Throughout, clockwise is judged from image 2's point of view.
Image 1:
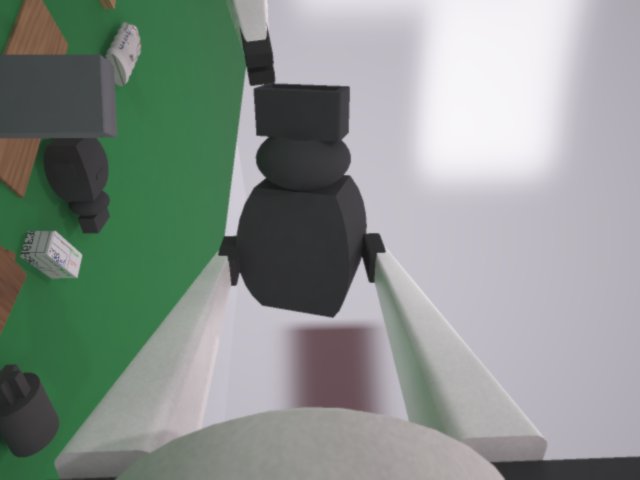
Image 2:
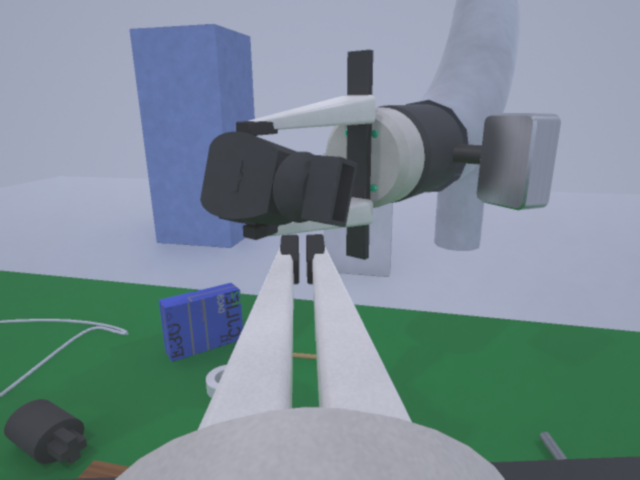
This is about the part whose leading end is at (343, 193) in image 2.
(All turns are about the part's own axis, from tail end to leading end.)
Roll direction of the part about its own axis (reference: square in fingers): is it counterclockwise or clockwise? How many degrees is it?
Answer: 18 degrees clockwise
